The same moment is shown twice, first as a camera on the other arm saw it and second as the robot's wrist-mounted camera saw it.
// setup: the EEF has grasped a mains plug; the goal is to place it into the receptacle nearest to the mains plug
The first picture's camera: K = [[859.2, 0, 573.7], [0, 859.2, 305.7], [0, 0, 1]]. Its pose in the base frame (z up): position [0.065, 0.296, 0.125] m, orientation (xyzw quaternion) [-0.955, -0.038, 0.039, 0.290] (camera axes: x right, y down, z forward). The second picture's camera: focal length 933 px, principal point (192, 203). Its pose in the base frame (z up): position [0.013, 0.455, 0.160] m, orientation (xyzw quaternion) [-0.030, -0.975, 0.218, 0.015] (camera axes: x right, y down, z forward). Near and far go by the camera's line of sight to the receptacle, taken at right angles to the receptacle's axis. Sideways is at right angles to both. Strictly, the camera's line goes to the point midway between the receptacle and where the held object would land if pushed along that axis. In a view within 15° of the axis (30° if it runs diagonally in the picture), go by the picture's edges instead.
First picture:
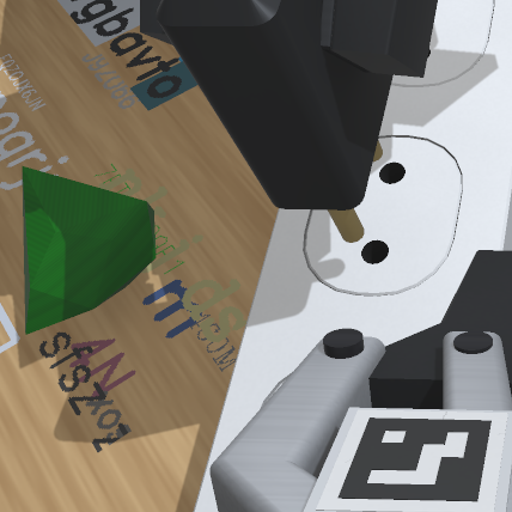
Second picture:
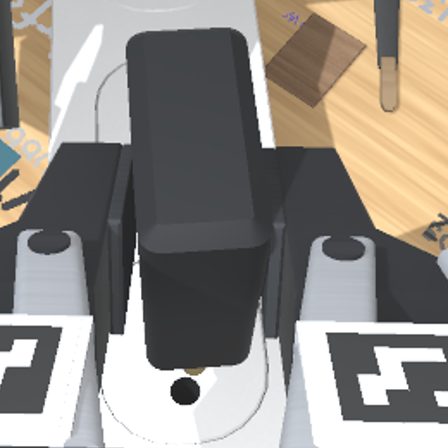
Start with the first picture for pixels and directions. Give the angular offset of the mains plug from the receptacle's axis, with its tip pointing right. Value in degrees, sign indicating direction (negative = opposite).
-1
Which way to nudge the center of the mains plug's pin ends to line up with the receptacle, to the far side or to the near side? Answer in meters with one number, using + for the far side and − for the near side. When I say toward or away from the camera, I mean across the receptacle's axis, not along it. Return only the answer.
0.0005
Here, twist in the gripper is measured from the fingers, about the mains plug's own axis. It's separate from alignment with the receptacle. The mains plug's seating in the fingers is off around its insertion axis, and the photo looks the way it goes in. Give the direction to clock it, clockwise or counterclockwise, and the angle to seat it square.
clockwise, 6°
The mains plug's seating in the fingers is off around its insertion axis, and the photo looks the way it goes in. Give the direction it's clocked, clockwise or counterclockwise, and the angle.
counterclockwise, 6°
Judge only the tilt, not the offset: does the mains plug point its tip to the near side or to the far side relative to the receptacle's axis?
Near side
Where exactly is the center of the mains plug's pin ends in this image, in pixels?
(363, 193)
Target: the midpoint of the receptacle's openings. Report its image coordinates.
(383, 211)
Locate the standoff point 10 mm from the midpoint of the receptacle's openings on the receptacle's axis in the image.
(370, 183)
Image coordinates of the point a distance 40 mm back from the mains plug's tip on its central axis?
(290, 37)
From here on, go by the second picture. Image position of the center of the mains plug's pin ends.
(189, 314)
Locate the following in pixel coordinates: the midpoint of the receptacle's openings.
(182, 342)
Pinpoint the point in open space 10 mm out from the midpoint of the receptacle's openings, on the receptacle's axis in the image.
(182, 319)
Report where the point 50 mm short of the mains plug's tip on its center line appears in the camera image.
(194, 164)
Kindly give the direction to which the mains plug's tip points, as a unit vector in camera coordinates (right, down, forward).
[-0.02, 0.50, 0.87]
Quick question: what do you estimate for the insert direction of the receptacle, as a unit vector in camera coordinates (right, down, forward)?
[-0.01, 0.54, 0.84]
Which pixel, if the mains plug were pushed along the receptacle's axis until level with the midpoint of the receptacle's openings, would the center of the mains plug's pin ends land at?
(189, 334)
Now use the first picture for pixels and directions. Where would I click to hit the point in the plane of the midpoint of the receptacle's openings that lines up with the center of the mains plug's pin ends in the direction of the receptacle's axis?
(375, 217)
